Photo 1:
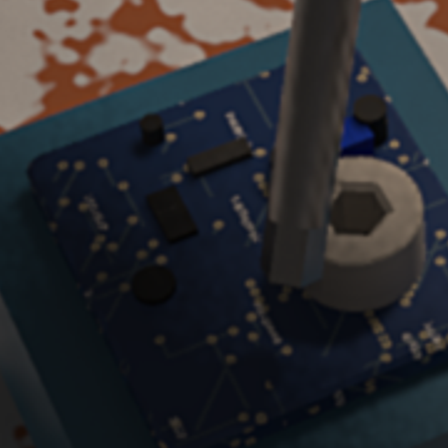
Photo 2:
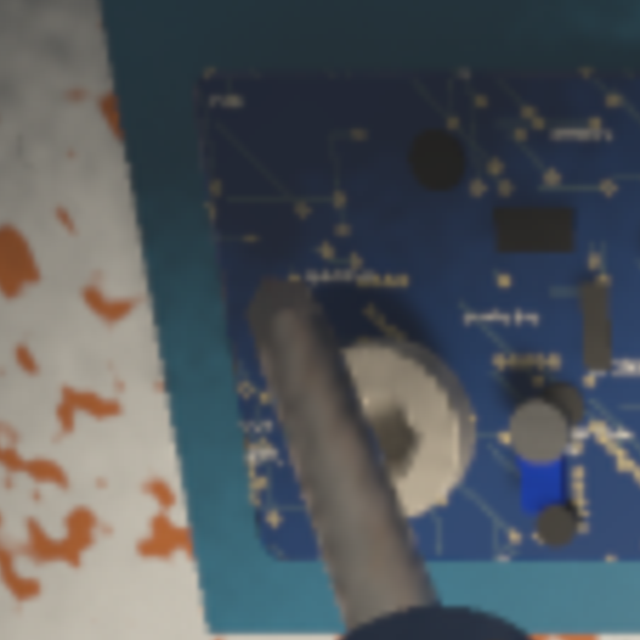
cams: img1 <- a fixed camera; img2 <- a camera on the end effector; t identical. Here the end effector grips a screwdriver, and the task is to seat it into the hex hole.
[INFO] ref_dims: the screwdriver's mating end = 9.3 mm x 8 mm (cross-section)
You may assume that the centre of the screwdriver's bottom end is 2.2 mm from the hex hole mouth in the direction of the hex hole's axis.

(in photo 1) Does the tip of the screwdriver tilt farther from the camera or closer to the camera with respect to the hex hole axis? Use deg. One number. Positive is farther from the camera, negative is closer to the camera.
-26

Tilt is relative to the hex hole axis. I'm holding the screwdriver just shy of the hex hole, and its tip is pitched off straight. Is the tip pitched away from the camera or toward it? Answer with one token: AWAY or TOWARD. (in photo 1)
TOWARD

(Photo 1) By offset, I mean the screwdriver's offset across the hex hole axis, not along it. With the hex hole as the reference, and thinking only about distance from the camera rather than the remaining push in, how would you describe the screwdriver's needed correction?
Further from the camera

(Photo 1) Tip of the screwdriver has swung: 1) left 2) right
1

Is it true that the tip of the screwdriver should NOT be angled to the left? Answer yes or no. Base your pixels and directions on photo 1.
yes

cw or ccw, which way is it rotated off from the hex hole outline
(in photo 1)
cw

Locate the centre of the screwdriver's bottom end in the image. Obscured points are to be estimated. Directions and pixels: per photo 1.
[290, 276]

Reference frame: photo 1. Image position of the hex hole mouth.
[354, 208]

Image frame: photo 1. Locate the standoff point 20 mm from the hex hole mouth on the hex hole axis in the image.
[347, 125]

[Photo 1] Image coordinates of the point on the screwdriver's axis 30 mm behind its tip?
[315, 89]

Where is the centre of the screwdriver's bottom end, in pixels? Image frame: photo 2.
[285, 312]

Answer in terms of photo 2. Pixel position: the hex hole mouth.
[376, 435]

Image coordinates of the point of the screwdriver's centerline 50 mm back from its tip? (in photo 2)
[362, 527]

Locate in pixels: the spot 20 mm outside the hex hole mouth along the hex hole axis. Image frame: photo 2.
[337, 457]

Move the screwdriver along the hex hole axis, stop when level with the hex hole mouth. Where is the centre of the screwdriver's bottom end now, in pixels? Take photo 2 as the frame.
[290, 311]

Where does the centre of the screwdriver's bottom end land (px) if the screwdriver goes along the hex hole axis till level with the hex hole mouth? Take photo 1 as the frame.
[291, 284]

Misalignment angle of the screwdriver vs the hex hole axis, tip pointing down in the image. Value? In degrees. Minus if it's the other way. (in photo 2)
-20
